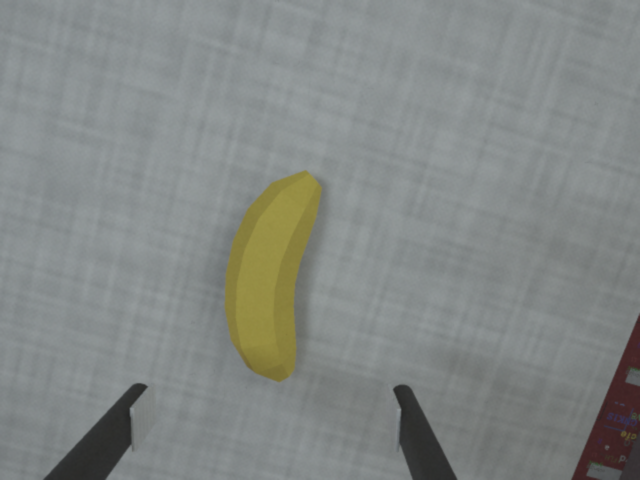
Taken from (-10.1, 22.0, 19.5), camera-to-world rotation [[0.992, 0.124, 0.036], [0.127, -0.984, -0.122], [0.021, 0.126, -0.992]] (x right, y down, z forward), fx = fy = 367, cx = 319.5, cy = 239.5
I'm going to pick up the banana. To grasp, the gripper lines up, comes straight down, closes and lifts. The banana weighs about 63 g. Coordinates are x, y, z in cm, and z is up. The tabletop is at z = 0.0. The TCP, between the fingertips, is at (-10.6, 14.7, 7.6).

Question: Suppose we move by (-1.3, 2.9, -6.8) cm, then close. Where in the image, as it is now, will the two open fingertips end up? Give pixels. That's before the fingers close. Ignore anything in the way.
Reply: (191, 271) and (343, 273)

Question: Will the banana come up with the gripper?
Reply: Yes

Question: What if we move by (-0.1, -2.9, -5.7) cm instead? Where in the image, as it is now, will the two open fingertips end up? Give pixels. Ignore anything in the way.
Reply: (197, 391) and (352, 392)

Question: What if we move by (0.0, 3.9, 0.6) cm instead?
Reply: (157, 297) and (407, 300)

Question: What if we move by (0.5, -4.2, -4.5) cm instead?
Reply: (199, 431) and (364, 431)

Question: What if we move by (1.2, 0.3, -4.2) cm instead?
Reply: (223, 346) and (395, 348)
